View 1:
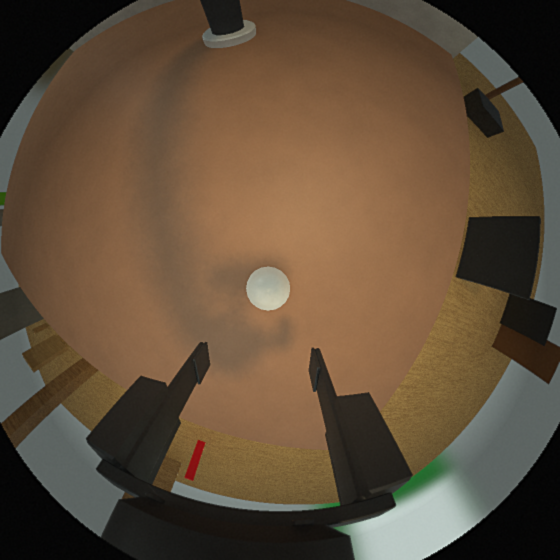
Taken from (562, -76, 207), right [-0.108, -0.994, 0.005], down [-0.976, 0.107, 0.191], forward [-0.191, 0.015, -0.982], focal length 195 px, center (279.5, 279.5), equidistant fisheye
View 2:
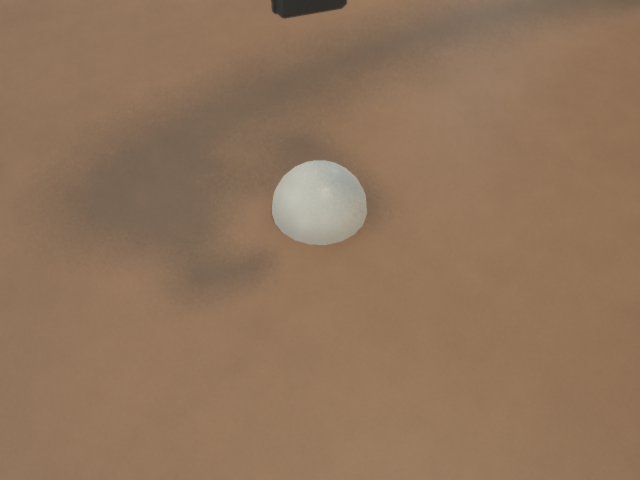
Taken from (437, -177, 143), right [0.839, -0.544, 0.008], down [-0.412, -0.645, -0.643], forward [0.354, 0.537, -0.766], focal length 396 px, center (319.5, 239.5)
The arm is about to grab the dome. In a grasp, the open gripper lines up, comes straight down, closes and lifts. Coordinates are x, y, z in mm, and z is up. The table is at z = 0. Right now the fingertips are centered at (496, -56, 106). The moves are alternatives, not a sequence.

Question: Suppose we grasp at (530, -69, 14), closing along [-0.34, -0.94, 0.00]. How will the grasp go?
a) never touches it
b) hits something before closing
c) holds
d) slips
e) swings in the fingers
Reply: d

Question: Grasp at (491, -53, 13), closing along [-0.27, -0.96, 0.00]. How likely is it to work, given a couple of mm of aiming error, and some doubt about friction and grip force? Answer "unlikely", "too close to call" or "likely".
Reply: unlikely
